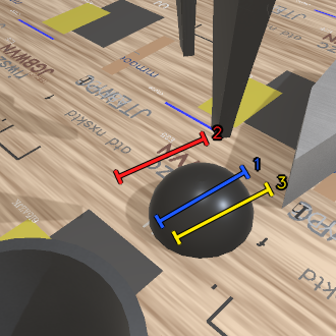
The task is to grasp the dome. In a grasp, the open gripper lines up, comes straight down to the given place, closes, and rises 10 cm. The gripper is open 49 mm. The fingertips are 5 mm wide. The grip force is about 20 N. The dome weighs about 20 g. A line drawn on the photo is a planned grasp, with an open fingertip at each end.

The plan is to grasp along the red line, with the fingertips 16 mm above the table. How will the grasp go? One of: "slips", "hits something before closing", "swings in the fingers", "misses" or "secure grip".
misses
